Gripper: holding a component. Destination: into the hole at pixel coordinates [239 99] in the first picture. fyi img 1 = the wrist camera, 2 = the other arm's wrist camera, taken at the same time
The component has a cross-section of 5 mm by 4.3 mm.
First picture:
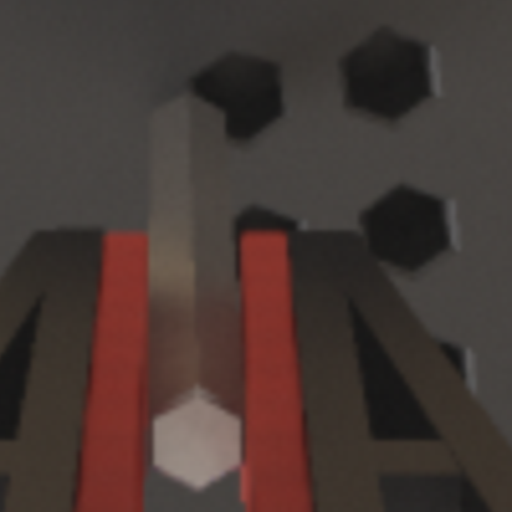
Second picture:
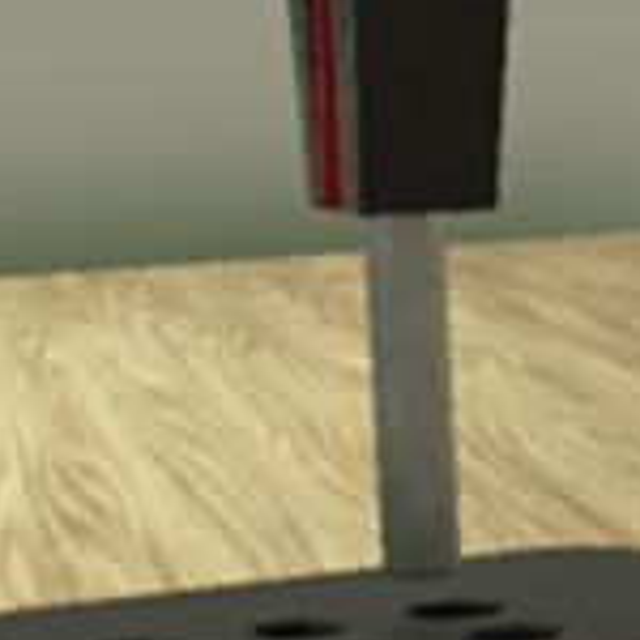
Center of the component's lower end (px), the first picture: [187, 129]
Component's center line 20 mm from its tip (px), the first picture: [192, 283]
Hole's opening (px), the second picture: [453, 609]
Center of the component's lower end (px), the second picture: [422, 572]
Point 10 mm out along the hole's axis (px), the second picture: [445, 446]
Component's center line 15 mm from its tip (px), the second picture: [409, 329]
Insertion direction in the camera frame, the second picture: [0.06, 0.98, 0.18]
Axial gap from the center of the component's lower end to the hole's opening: 1.9 mm
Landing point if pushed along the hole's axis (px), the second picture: [424, 602]
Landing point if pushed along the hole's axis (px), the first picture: [187, 117]

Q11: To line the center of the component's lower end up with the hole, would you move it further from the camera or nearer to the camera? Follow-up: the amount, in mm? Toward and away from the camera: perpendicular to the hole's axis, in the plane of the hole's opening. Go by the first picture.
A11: 0.9 mm nearer

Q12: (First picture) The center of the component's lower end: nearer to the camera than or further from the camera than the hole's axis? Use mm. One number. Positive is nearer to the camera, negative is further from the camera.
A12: -0.9
